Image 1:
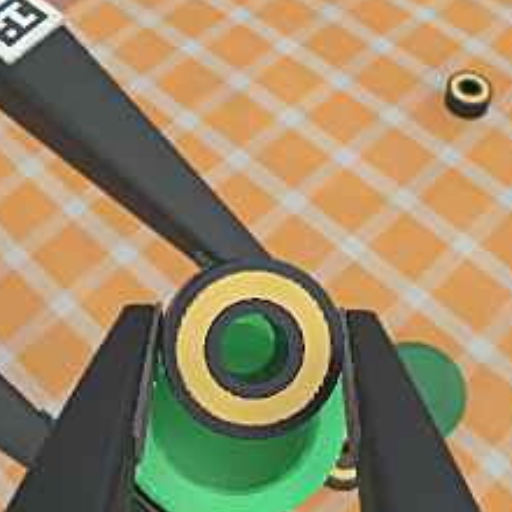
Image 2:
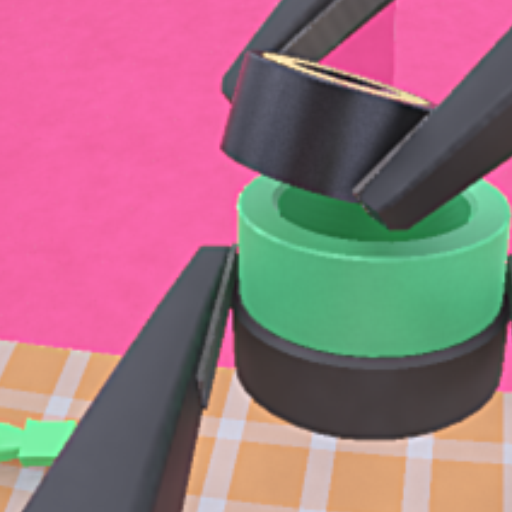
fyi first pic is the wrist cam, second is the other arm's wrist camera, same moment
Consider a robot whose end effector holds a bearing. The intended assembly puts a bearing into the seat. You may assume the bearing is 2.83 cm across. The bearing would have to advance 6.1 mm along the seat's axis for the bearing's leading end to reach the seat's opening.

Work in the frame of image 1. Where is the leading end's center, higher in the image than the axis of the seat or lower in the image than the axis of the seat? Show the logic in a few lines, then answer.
Leading end at [243, 342], seat at [234, 407]
Gap along the axis ≈ 6.1 mm
Pushed straight in, it lands at [237, 350]
Its miss has a component of 57.4 px toward the top of the picture
Scale that way ≈ 5.61 px/mm
Offset = 57.4 / 5.61 = 10.2 mm
Answer: higher
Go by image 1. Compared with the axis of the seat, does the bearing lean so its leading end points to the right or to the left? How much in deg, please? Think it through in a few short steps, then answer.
Leading end at [243, 342]
10 mm back along its center line: [251, 347]
If it were straight, that would be at [254, 327]
The difference has a component of 1.7 px to the left
At about 6.27 px/mm, that's 1.7 / 6.27 = 0.3 mm
Its rear end leans asin(0.3 / 10) = 2° that way, so its leading end points to the right
Answer: right, 2°
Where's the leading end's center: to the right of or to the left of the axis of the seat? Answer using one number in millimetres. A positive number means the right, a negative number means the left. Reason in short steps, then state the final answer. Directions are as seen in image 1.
Leading end at [243, 342], seat at [234, 407]
Gap along the axis ≈ 6.1 mm
Pushed straight in, it lands at [237, 350]
Its miss has a component of 2.3 px to the right
Scale that way ≈ 5.67 px/mm
Offset = 2.3 / 5.67 = 0.4 mm
Answer: 0.4
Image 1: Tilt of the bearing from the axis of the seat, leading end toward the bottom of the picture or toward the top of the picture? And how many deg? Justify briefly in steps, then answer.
Leading end at [243, 342]
10 mm back along its center line: [251, 347]
If it were straight, that would be at [254, 327]
The difference has a component of 19.2 px toward the bottom of the picture
At about 6.16 px/mm, that's 19.2 / 6.16 = 3.1 mm
Its rear end leans asin(3.1 / 10) = 18° that way, so its leading end points toward the top of the picture
Answer: up, 18°
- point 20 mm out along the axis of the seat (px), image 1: [255, 386]
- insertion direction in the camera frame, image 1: [-0.21, 0.30, 0.93]
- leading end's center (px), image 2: [317, 172]
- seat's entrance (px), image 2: [374, 198]
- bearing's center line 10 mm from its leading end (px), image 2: [338, 104]
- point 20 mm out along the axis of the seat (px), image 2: [380, 67]
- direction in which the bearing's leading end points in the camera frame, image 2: [-0.30, 0.93, 0.21]
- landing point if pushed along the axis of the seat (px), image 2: [317, 212]
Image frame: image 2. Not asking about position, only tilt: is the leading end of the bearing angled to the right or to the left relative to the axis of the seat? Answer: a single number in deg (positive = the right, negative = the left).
-15
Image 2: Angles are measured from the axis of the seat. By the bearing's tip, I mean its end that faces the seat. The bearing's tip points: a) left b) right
a
